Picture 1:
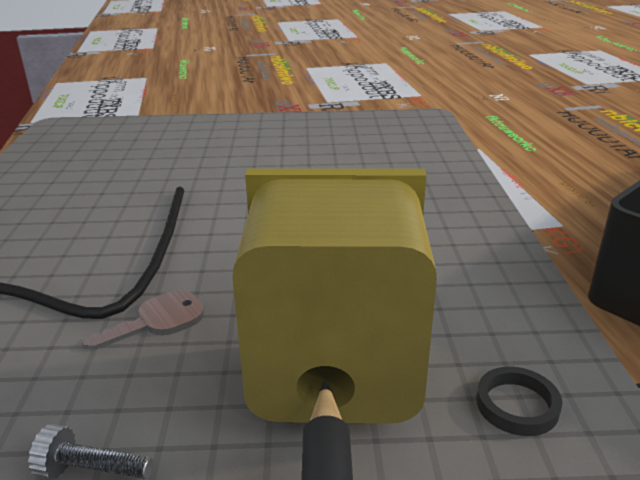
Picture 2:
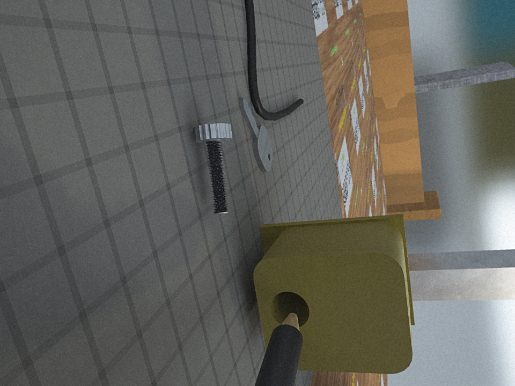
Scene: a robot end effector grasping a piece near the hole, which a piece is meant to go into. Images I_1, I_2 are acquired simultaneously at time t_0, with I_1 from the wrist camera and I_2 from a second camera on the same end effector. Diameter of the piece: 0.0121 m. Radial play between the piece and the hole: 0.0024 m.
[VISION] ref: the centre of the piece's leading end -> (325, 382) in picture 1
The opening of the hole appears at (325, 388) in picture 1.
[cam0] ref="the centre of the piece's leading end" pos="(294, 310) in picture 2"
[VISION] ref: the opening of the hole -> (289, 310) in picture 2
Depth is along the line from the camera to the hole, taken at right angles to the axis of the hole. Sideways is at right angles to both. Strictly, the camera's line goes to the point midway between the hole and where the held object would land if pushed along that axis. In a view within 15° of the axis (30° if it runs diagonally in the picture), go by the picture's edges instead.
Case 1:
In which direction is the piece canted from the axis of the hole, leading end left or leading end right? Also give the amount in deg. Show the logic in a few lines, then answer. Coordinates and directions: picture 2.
Leading end at (294, 310)
30 mm back along its center line: (282, 354)
If it were straight, that would be at (275, 351)
The difference has a component of 7.4 px right
At about 2.86 px/mm, that's 7.4 / 2.86 = 2.6 mm
Its back end leans asin(2.6 / 30) = 5° that way, so its leading end points left
Answer: 5° left

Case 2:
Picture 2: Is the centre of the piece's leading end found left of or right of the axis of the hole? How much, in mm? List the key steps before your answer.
Leading end at (294, 310), hole at (289, 310)
Gap along the axis ≈ 0.2 mm
Pushed straight in, it lands at (294, 309)
Its miss has a component of 4.6 px right
Scale that way ≈ 2.4 px/mm
Offset = 4.6 / 2.4 = 1.9 mm
Answer: 1.9 mm right

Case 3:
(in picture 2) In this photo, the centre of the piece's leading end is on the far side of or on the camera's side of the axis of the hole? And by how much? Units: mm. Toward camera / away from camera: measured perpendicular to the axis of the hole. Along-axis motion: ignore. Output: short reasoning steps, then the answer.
Picture 2: leading end at (294, 310), hole at (289, 310)
Picture 1: leading end at (325, 382), hole at (325, 388)
Let g be the gap along the axis, d the offset away from picture 2's camera, and s the offset to the right in picture 2
s ≈ 1.9 mm
In picture 2 it looks -0.9 mm out along the axis: 0.53 g + 0.85 d - 0.01 s = -0.9
In picture 1 it looks -0.1 mm across the axis (right is positive): 0.88 d + 0.48 s = -0.1
Solving: g = 0.2 mm, d = -1.2 mm
Answer: 1.2 mm to the camera's side
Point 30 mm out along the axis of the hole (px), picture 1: (323, 474)
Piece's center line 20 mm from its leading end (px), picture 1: (326, 432)
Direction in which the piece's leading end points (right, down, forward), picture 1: [0.00, -0.43, 0.90]
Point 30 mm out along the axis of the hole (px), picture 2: (270, 351)
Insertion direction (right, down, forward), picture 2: [0.29, -0.23, 0.93]
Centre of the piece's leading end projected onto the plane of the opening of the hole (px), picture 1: (325, 382)

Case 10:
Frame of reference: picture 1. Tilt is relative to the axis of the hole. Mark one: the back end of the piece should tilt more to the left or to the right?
left

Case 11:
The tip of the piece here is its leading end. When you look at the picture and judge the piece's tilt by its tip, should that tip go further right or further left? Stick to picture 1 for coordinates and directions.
The tip should go further right.

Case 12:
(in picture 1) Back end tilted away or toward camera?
toward

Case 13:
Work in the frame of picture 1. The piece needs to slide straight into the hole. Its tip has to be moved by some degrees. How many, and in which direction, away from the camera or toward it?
5 degrees, toward the camera.
